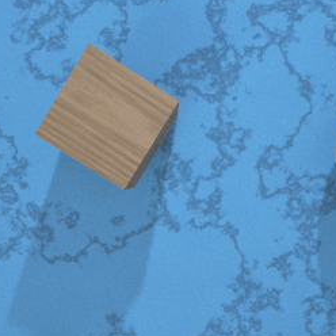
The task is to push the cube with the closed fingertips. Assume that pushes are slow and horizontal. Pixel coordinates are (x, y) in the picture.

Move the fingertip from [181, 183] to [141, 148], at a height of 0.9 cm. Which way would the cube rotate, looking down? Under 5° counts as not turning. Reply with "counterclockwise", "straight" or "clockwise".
straight
